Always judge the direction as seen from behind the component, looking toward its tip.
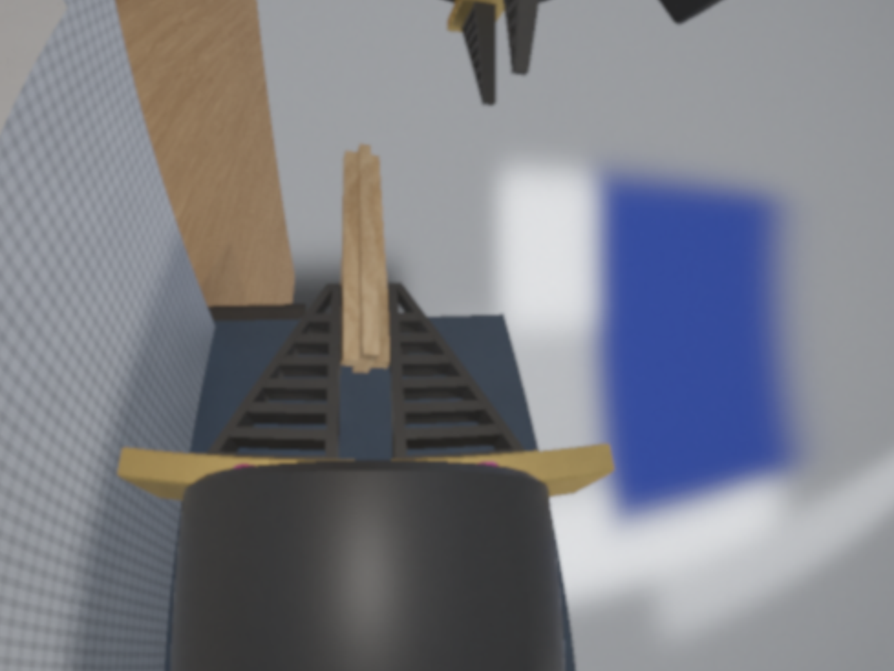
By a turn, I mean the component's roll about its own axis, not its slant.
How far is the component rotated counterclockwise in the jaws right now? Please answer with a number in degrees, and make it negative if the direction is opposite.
-13.7
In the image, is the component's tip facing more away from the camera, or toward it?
away
